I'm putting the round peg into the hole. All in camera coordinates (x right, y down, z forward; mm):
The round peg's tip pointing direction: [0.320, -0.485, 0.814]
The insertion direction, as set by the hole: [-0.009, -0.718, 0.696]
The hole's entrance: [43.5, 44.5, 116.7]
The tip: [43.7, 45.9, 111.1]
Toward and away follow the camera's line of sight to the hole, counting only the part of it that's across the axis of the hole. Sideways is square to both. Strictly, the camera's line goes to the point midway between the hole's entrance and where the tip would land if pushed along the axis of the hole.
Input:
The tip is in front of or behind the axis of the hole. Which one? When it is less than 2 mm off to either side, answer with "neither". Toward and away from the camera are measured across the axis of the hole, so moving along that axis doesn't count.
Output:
In front
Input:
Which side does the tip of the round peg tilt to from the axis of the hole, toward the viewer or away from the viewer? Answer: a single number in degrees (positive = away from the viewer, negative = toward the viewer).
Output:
21
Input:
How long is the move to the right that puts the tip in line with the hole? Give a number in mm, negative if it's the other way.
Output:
-1.2
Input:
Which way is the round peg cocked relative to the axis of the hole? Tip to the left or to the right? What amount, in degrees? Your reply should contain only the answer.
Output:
Right, 12°
